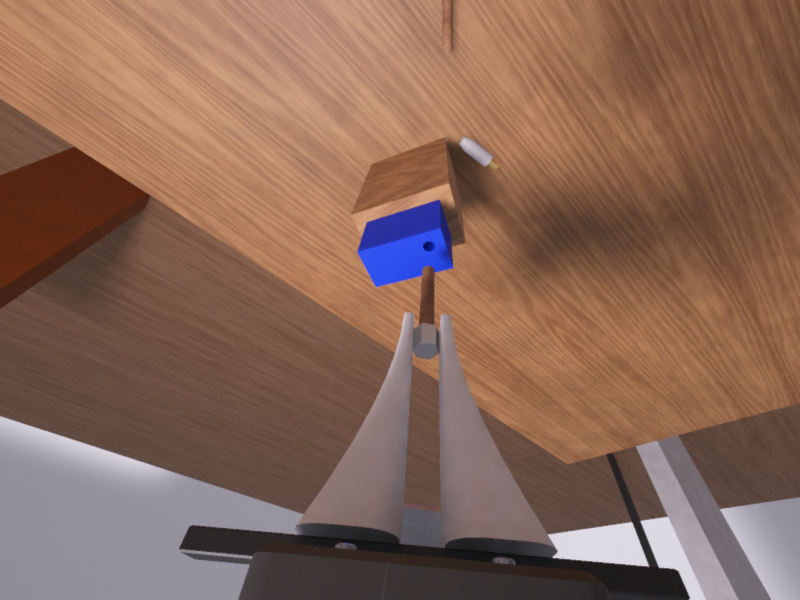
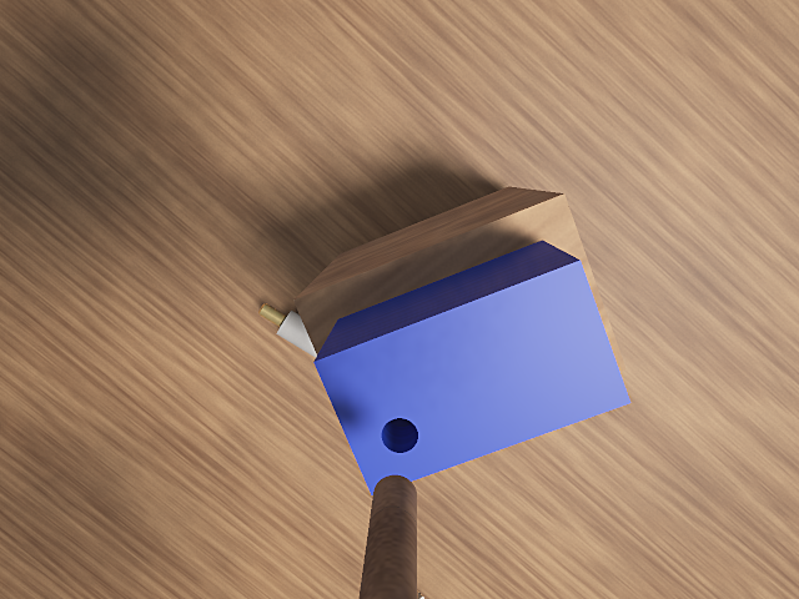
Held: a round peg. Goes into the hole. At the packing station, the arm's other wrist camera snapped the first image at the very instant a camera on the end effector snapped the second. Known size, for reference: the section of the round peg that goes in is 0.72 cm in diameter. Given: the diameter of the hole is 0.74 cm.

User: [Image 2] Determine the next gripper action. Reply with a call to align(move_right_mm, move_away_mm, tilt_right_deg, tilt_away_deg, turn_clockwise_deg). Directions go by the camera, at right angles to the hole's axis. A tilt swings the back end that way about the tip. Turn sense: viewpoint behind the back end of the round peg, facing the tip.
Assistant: align(0.0, 0.0, 0, 0, 0)

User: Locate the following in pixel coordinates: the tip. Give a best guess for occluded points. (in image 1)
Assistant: (428,270)

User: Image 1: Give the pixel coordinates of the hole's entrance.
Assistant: (428,246)

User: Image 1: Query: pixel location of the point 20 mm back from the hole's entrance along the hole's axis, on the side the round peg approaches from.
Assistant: (428,265)

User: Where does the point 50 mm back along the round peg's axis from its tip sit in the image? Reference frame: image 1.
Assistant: (426,336)

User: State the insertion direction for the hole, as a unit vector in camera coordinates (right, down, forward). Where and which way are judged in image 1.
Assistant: [0.08, -0.67, 0.74]

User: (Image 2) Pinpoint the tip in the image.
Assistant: (395,495)

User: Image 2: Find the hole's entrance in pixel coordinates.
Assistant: (399,435)

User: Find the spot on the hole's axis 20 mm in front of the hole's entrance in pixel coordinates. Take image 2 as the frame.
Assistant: (396,480)

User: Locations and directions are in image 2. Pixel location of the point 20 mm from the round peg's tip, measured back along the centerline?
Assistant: (390,566)

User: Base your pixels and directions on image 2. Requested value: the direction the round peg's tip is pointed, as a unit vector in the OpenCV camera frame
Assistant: [0.03, -0.19, 0.98]

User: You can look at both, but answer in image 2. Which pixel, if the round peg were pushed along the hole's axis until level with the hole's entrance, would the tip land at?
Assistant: (399,435)

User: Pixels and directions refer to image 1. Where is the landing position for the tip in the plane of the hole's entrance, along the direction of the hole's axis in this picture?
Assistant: (428,246)
